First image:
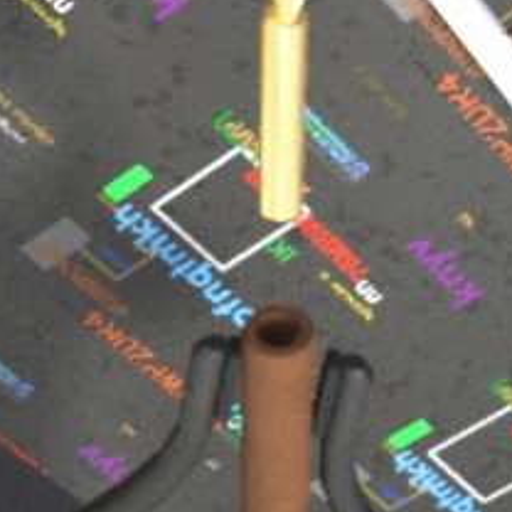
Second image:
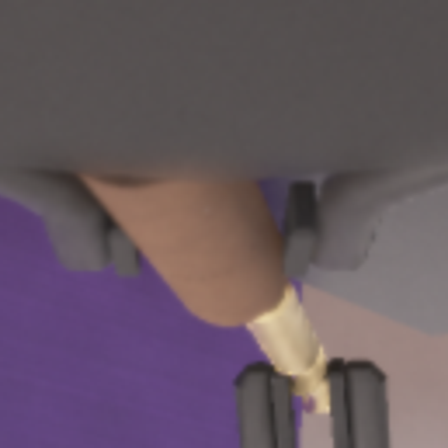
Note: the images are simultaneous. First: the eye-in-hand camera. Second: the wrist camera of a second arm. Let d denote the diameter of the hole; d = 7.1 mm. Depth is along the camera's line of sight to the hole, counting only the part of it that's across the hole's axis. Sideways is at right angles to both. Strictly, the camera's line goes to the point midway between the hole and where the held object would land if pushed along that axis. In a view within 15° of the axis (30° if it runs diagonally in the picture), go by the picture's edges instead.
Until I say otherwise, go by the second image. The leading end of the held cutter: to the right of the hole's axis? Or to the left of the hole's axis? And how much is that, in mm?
Right, 1.4 mm
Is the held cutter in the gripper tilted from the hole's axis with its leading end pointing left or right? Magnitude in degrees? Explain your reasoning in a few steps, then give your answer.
Leading end at (261, 291)
50 mm back along its center line: (307, 373)
If it were straight, that would be at (308, 373)
The difference has a component of 0.5 px left
At about 7.39 px/mm, that's 0.5 / 7.39 = 0.1 mm
Its back end leans asin(0.1 / 50) = 0° that way
Final answer: 0°
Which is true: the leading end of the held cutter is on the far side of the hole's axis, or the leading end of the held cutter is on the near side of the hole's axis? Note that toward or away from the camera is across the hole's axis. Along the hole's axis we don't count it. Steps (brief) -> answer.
The second image: leading end at (261, 291), hole at (232, 269)
The first image: leading end at (280, 209), hole at (278, 329)
Let g be the gap along the axis, d the offset away from the second image's camera, and s the offset to the right in the second image
s ≈ 1.4 mm
In the second image it looks 3.7 mm out along the axis: 0.28 g - 0.96 d + 0.01 s = 3.7
In the first image it looks 16.6 mm out along the axis: 0.71 g + 0.61 d + 0.35 s = 16.6
Solving: g = 20.8 mm, d = 2.2 mm
Final answer: Far side
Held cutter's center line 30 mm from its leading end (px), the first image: (283, 32)
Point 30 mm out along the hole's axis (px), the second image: (270, 332)
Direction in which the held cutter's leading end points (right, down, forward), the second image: [-0.15, -0.25, -0.96]
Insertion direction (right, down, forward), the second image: [-0.16, -0.25, -0.96]
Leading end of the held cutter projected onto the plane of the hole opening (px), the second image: (232, 242)
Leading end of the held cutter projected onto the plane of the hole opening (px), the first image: (278, 317)
